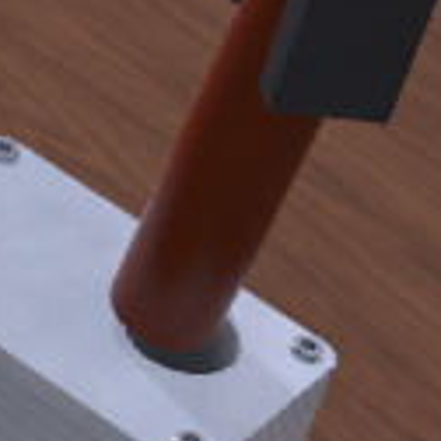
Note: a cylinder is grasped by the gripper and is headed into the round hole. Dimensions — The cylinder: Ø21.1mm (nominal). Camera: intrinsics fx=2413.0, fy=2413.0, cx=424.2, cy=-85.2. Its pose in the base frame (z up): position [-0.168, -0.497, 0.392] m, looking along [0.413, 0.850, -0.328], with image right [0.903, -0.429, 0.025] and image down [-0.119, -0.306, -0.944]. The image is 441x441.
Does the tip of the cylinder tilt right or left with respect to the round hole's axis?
left
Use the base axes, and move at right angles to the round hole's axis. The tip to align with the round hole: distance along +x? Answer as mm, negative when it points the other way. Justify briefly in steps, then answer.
Move right ≈ 4.7 mm, along [0.83, -0.47, -0.29]
Move to the far side ≈ 0.7 mm, along [0.52, 0.85, 0.13]
x: 4.7 × 0.83 + 0.7 × 0.52 = 4.3 mm
Answer: 4.3
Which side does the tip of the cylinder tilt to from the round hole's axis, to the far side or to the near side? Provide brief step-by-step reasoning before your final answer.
If it were straight, the cylinder would be seen about 52° from end-on
It's seen about 46° from end-on
Its tail end leans 52 - 46 = 6° to the near side, so its tip points to the far side
Answer: far side
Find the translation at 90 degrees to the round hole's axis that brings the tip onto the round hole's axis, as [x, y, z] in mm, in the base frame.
[4.3, -1.6, -1.3]
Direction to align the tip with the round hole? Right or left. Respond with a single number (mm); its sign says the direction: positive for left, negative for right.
-4.7
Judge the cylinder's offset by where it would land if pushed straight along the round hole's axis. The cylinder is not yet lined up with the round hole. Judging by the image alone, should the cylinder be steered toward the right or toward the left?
Toward the right
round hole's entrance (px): (183, 331)
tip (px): (162, 313)
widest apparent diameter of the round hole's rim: 119 px
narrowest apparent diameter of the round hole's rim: 74 px
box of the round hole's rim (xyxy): [125, 291, 241, 371]
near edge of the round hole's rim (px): (171, 367)
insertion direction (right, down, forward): [-0.31, 0.84, 0.45]
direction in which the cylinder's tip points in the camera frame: [-0.38, 0.76, 0.54]
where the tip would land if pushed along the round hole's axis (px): (158, 325)
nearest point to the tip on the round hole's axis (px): (187, 319)
